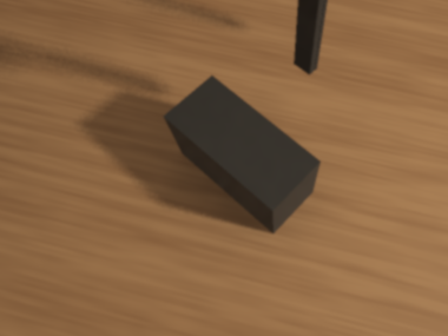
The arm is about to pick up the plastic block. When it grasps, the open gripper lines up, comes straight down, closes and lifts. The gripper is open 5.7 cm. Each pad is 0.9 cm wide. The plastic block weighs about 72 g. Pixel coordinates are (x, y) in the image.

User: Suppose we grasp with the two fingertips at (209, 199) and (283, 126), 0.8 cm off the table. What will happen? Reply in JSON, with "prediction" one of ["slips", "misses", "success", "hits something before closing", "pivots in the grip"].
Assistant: {"prediction": "success"}
